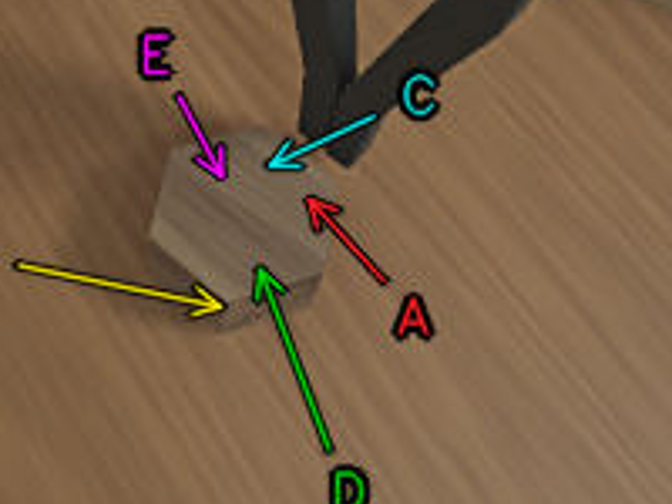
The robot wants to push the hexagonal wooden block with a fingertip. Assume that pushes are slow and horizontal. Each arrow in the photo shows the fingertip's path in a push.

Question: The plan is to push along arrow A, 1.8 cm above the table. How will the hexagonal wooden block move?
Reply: It slides, and turns counterclockwise by about 30° (seen from above).
